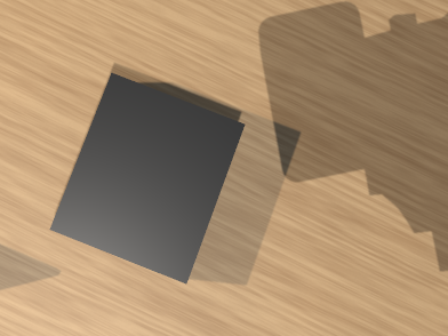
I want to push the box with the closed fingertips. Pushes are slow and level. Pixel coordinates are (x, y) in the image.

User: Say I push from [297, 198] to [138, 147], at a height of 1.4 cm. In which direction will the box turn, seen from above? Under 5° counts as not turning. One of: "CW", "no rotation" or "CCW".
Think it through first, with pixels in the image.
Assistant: In the image, it goes mostly left.
The center of mass is at [145, 177].
The push's line passes above the center of mass.
Pushing left, above the center of mass, turns it counterclockwise.
Answer: CCW
